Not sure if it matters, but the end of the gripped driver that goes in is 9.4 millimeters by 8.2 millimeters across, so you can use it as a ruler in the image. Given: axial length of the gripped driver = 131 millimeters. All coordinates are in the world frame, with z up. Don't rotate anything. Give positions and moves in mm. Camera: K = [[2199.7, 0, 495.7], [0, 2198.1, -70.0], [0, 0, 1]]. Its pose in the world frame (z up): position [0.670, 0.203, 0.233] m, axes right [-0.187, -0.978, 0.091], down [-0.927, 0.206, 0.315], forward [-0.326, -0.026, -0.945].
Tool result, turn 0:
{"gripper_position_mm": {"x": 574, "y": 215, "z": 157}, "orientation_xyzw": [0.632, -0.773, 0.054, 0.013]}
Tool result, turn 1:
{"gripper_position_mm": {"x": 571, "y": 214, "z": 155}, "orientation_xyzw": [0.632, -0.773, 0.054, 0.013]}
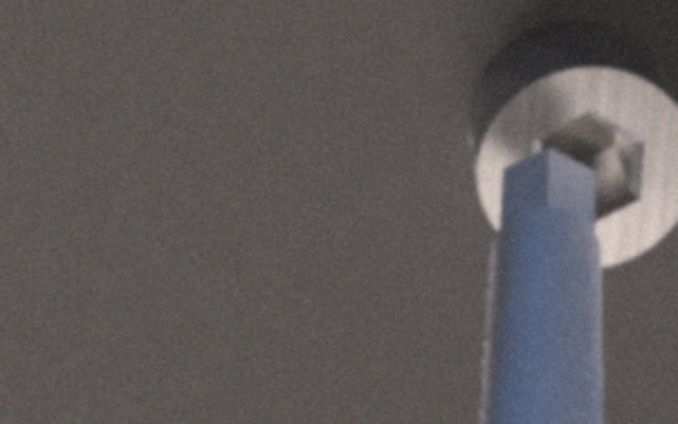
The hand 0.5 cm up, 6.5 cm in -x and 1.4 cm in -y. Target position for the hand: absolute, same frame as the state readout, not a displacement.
{"x": 506, "y": 200, "z": 160}
